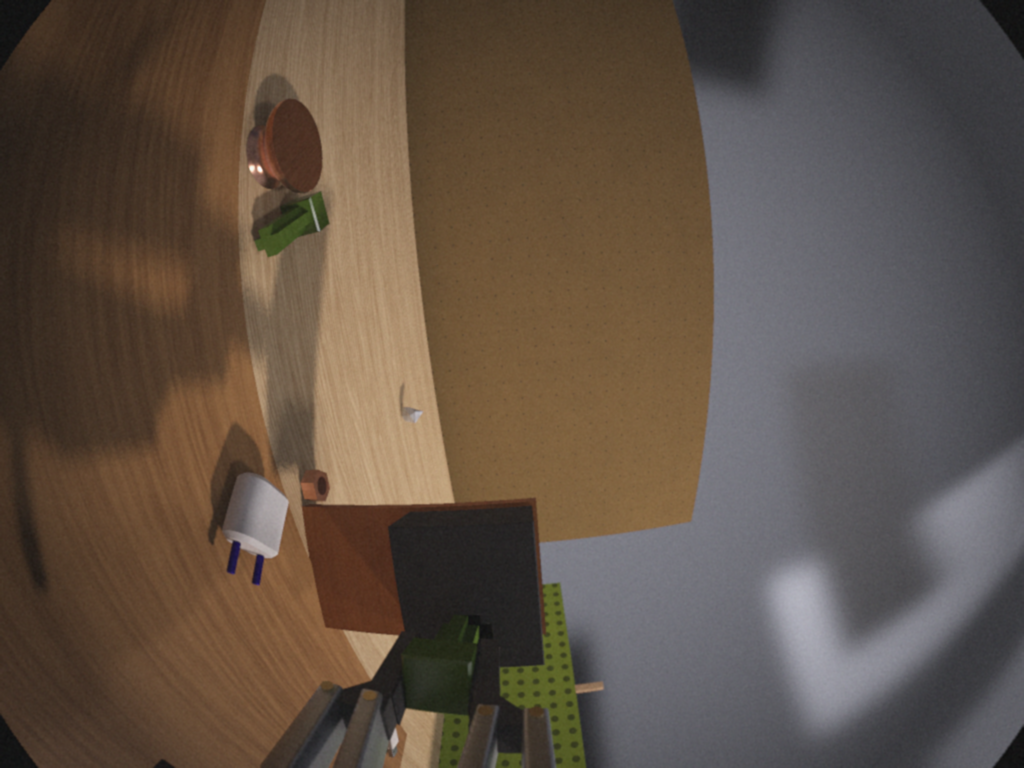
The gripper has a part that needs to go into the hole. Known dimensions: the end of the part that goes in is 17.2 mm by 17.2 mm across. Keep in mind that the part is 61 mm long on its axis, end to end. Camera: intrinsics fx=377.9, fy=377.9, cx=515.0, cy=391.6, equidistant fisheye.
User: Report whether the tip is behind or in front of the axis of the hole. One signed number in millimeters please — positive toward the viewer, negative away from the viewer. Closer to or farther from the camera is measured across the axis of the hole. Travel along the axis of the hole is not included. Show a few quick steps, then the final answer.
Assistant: Tip at [460, 630], hole at [472, 631]
Gap along the axis ≈ 3.0 mm
Pushed straight in, it lands at [461, 627]
Its miss has a component of 0.9 px toward the viewer
Scale that way ≈ 1.62 px/mm
Offset = 0.9 / 1.62 = 0.6 mm
Final answer: 0.6
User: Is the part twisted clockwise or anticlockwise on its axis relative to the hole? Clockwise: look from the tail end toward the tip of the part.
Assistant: Clockwise
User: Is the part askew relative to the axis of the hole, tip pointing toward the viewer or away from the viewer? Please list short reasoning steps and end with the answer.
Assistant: If it were straight, the part would be seen about 32° from end-on
It's seen about 23° from end-on
Its tail end leans 32 - 23 = 9° toward the viewer, so its tip points away from the viewer
Final answer: Away
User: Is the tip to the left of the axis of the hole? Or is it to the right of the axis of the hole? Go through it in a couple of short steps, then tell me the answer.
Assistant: Tip at [460, 630], hole at [472, 631]
Gap along the axis ≈ 3.0 mm
Pushed straight in, it lands at [461, 627]
Its miss has a component of 11.2 px to the left
Scale that way ≈ 2.03 px/mm
Offset = 11.2 / 2.03 = 5.5 mm
Final answer: Left
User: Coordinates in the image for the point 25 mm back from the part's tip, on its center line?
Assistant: [452, 650]
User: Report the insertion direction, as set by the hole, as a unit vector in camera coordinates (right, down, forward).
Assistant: [0.02, 0.10, 0.99]
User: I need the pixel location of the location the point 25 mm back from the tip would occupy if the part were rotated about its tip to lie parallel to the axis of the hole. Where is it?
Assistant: [452, 657]
